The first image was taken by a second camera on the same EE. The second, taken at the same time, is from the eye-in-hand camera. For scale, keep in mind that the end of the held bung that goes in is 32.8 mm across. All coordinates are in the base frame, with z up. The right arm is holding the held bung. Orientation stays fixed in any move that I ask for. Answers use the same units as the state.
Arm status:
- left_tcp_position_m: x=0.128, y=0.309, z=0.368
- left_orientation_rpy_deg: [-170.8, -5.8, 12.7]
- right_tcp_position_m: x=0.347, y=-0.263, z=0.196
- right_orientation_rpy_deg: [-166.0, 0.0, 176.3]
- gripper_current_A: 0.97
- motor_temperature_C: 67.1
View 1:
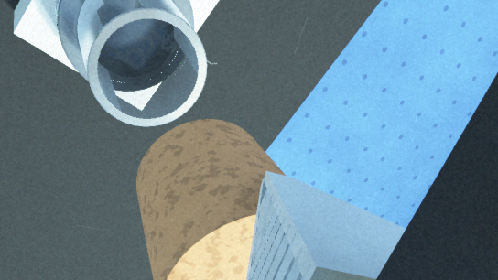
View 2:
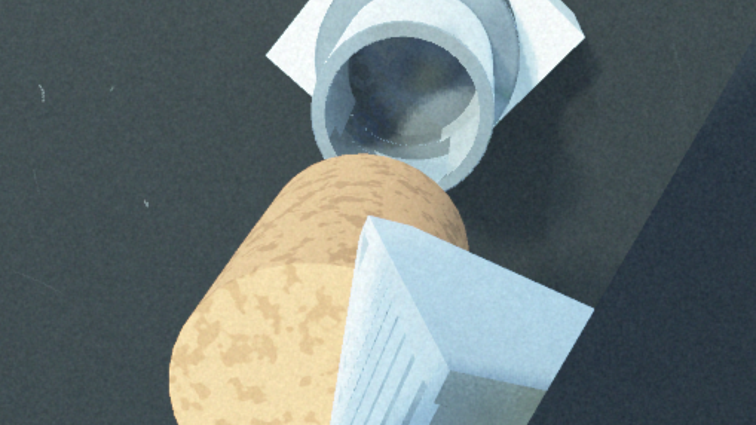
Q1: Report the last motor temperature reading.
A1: 67.1 C
